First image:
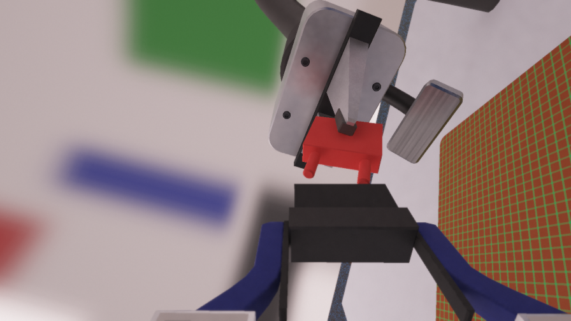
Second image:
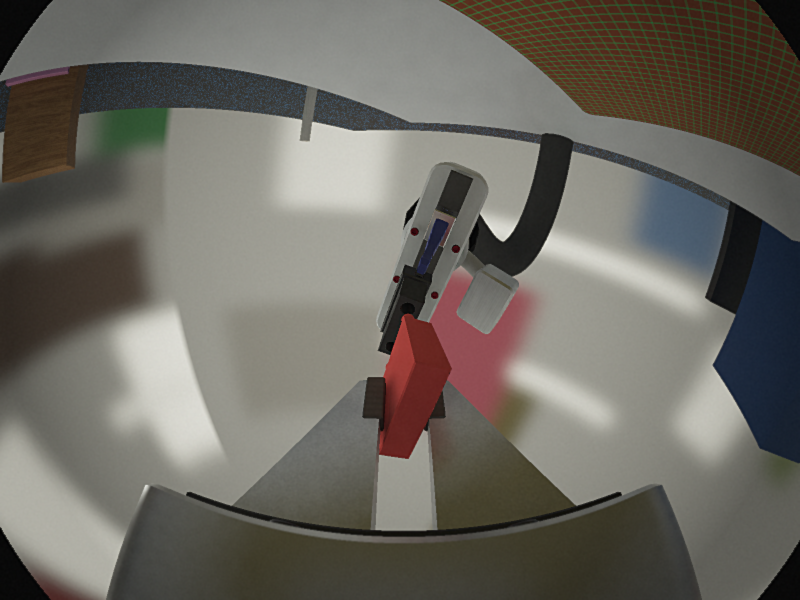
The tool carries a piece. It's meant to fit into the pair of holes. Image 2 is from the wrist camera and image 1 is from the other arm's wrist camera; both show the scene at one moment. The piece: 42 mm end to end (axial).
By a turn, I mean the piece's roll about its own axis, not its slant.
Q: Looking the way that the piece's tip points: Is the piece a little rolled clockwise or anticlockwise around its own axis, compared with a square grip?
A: clockwise
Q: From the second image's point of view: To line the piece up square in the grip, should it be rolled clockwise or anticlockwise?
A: anticlockwise
